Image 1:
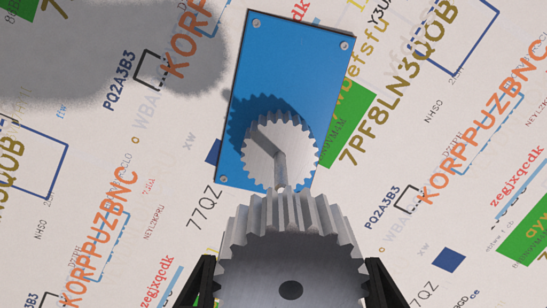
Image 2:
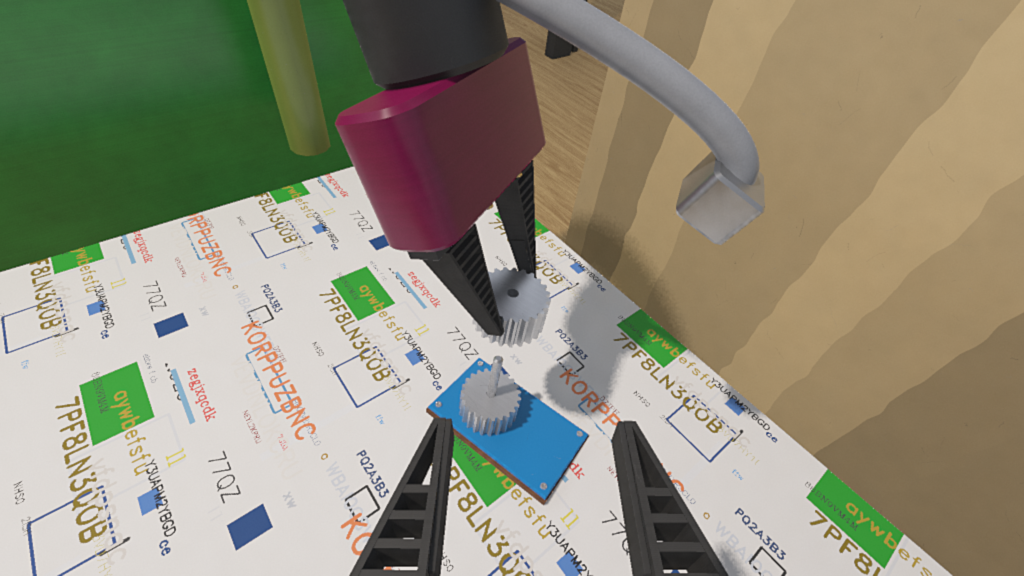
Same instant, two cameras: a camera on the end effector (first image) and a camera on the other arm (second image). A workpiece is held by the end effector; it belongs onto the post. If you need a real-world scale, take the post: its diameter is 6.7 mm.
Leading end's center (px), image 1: (287, 244)
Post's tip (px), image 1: (281, 191)
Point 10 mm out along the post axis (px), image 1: (282, 201)
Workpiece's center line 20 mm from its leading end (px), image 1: (290, 285)
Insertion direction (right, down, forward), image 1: [-0.01, -0.35, 0.94]
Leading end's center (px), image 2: (507, 318)
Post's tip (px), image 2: (498, 358)
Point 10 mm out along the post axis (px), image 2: (500, 348)
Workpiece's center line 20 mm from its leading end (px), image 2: (512, 295)
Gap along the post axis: 41.5 mm
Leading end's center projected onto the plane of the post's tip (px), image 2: (499, 359)
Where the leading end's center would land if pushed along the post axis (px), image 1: (283, 189)

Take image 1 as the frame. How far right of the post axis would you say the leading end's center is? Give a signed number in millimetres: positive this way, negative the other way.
1.0
